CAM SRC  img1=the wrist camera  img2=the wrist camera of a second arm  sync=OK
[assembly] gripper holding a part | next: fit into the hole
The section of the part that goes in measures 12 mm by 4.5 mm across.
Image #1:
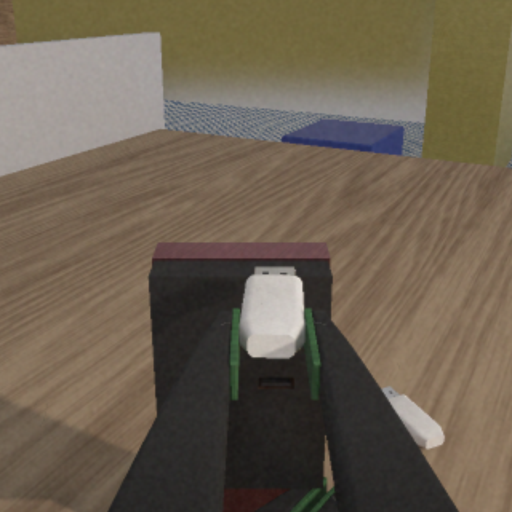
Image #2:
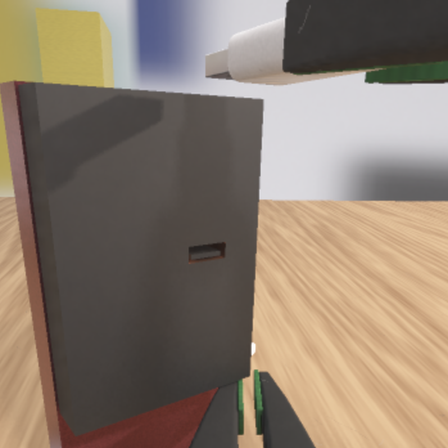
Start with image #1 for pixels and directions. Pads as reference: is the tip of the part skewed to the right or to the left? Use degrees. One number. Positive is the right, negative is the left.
3
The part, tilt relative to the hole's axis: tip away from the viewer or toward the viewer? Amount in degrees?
away, 3°
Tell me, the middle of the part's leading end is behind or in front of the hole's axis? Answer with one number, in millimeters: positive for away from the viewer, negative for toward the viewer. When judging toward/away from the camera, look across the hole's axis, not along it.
-44.9
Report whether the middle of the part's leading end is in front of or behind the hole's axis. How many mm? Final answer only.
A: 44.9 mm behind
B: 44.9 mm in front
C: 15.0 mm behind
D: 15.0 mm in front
B
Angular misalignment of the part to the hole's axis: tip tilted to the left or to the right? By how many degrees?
right, 2°
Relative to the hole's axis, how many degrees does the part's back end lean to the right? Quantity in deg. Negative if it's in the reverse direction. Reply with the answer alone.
-2
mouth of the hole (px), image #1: [276, 383]
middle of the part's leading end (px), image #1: [274, 273]
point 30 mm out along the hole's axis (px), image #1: [279, 439]
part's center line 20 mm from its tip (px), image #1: [273, 299]
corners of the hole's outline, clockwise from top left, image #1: [258, 377], [294, 377], [293, 389], [258, 389]
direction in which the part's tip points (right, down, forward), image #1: [0.05, -0.29, 0.95]
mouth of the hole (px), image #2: [207, 252]
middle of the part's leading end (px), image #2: [227, 68]
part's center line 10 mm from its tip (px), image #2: [253, 62]
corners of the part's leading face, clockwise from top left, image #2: [204, 54], [249, 60], [249, 81], [204, 77]
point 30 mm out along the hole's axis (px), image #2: [278, 281]
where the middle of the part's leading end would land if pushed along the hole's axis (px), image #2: [205, 71]
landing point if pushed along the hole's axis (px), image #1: [273, 261]
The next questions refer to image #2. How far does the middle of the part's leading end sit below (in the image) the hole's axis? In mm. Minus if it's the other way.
-44.2
